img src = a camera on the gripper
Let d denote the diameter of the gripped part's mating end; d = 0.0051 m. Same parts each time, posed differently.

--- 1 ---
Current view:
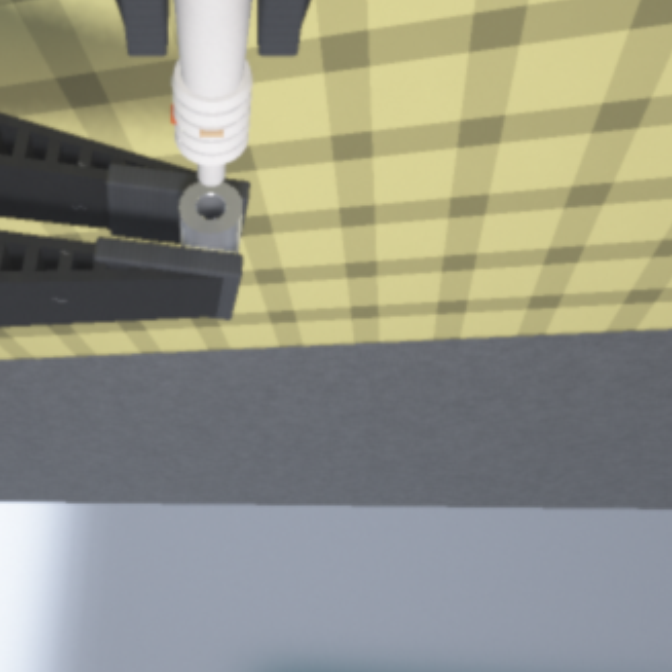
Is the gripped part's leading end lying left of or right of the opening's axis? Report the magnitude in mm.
0.0 mm

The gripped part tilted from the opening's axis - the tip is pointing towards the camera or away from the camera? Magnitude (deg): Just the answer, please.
0°
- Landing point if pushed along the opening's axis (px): (210, 206)

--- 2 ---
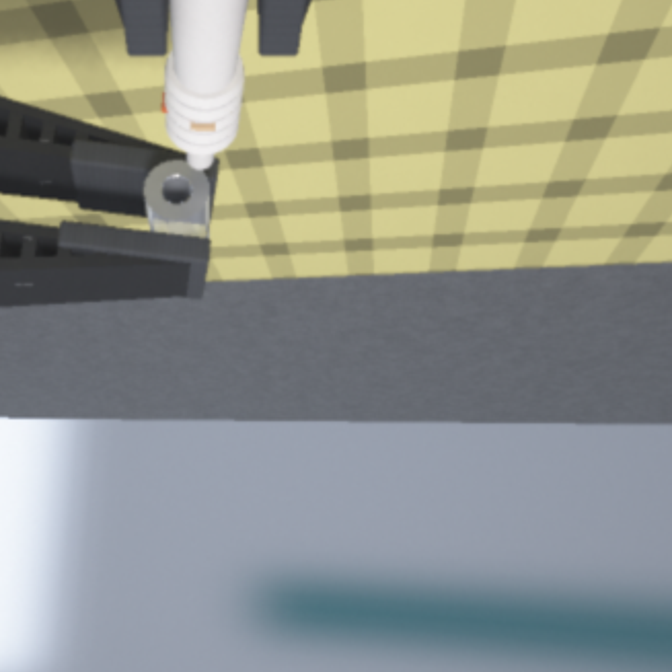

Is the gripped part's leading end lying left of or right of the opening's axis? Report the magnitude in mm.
Right, 4.7 mm

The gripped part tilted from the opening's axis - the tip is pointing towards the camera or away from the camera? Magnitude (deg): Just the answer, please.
0°
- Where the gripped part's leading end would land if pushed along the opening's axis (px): (200, 170)

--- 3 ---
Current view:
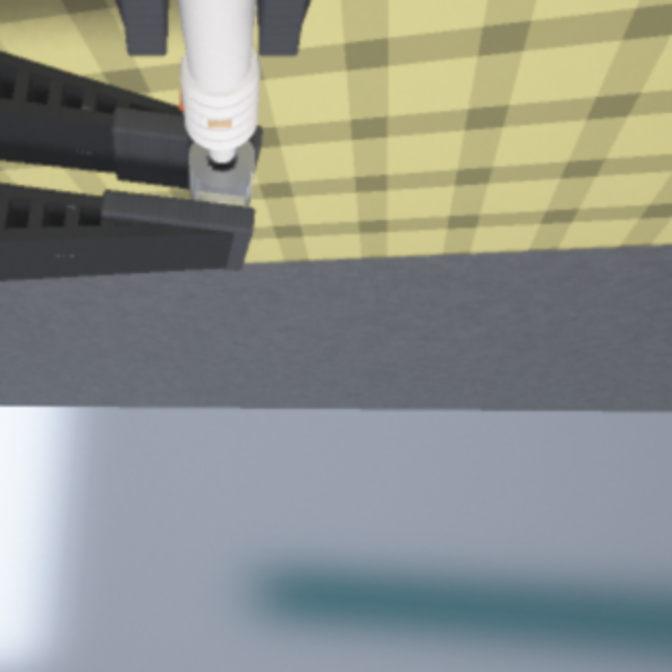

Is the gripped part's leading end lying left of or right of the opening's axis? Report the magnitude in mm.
0.0 mm

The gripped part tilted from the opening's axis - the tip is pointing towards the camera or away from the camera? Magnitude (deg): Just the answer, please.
Away, 1°
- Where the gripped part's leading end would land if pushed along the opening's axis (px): (222, 156)

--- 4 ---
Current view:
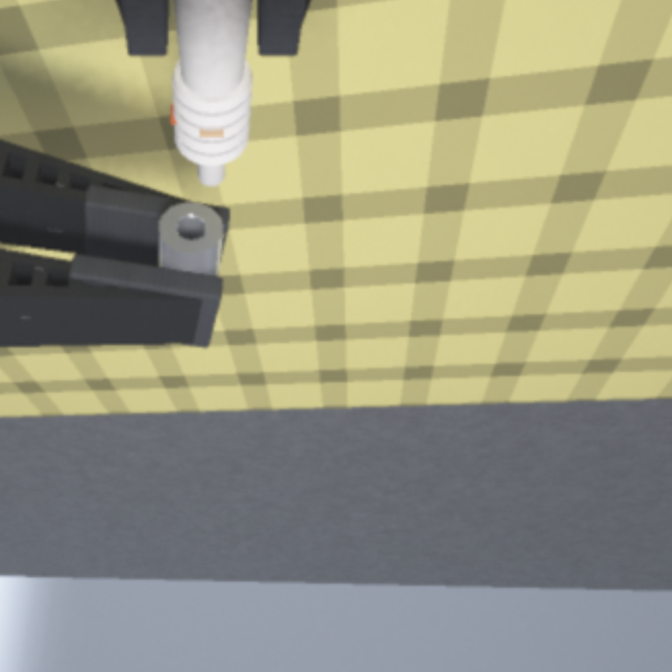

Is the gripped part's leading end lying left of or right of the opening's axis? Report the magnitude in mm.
Right, 3.3 mm

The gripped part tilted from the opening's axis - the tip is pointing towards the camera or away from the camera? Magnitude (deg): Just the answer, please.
Away, 6°
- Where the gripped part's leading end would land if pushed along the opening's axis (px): (208, 210)

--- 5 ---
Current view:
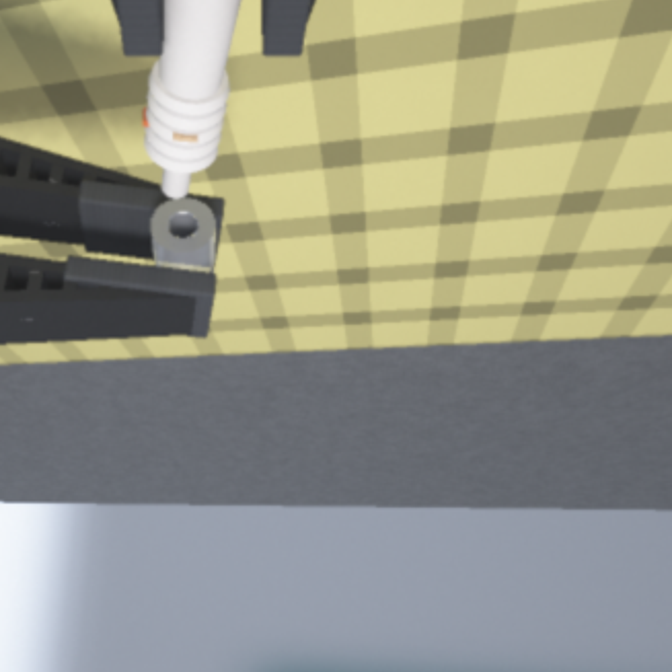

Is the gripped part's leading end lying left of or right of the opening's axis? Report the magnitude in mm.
Left, 1.1 mm

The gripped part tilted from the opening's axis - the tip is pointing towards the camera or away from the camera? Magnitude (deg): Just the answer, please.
Towards, 5°
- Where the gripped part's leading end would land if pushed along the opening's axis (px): (176, 216)

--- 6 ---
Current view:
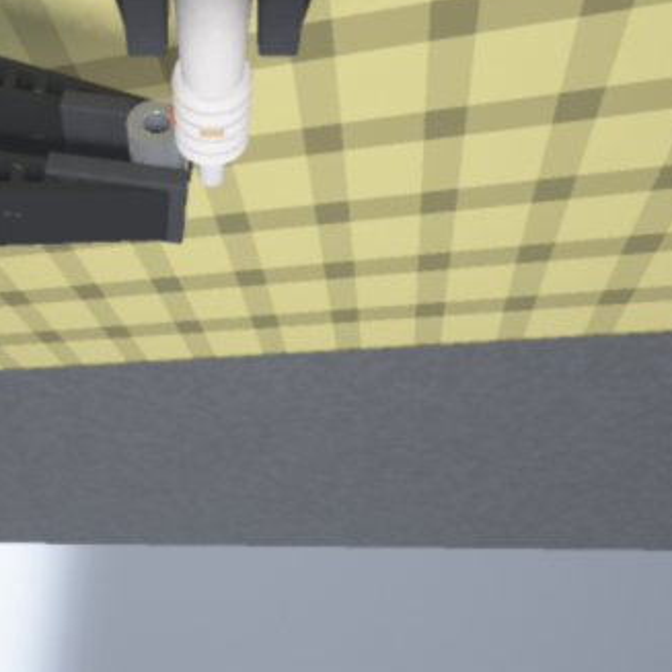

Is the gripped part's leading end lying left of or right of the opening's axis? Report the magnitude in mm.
Right, 10.4 mm

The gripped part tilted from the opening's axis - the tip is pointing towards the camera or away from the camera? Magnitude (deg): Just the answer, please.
Away, 4°
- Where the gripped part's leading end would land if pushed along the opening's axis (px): (211, 205)

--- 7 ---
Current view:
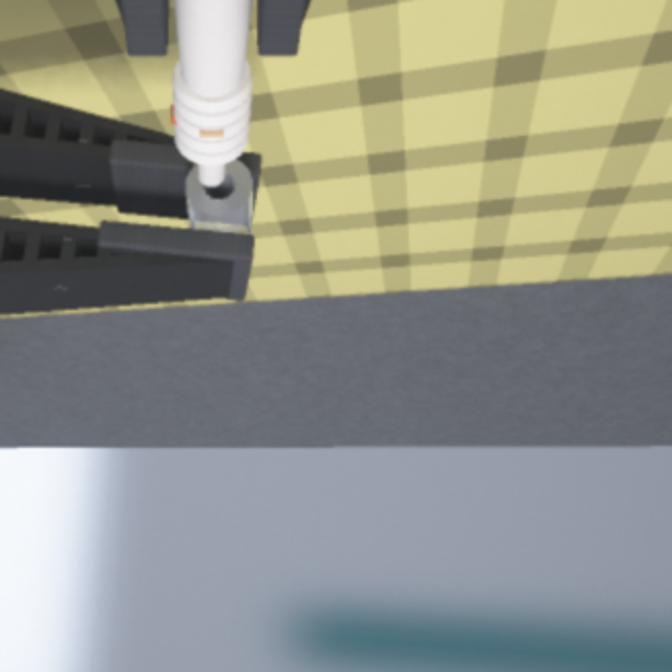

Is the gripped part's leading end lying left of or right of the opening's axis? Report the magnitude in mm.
Left, 1.4 mm

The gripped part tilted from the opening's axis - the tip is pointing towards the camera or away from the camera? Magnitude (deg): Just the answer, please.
Towards, 4°
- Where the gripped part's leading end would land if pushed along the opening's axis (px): (211, 178)

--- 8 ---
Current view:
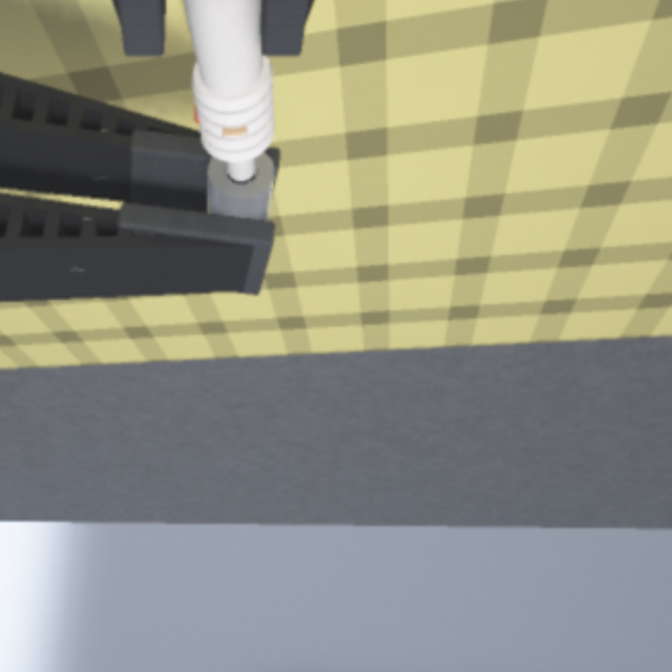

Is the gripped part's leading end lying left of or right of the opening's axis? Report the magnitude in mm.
Right, 0.1 mm

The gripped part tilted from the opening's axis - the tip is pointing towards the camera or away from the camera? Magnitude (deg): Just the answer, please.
Away, 4°
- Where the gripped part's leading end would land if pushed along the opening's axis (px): (241, 176)
